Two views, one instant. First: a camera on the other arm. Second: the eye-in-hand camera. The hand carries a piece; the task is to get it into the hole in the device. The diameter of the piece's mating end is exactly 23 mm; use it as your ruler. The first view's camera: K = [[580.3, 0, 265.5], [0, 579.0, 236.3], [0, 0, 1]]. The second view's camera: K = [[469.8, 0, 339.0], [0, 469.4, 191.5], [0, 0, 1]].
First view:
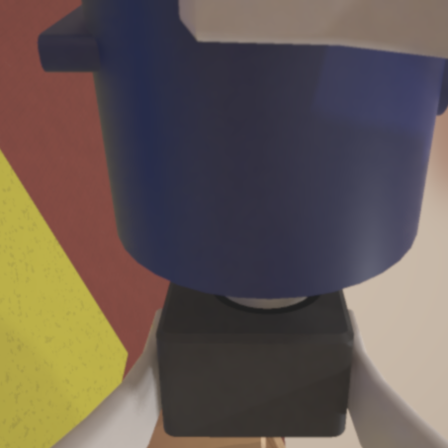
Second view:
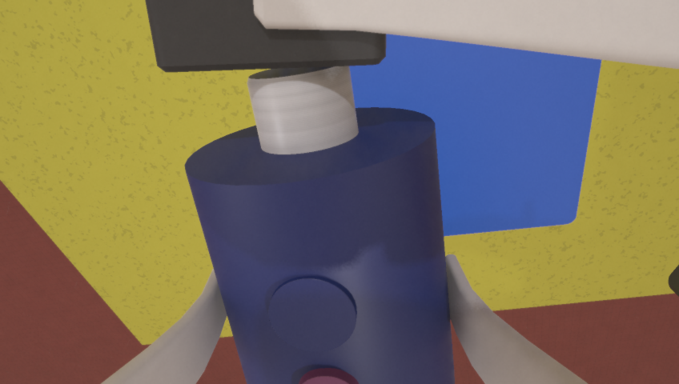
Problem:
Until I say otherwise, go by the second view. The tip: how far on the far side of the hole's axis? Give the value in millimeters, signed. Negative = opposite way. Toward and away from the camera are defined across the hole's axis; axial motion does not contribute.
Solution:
0.0
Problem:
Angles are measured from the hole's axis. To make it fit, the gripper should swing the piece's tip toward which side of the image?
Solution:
Right
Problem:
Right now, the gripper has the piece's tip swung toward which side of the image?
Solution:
Left
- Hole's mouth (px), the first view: [266, 283]
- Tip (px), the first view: [267, 275]
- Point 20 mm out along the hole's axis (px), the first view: [268, 195]
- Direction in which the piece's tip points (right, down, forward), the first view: [0.00, 0.85, 0.52]
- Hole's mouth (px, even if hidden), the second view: [296, 59]
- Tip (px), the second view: [297, 68]
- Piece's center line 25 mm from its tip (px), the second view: [316, 173]
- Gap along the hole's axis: 1.9 mm
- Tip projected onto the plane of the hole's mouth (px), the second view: [296, 59]
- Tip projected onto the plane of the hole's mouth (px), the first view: [266, 283]
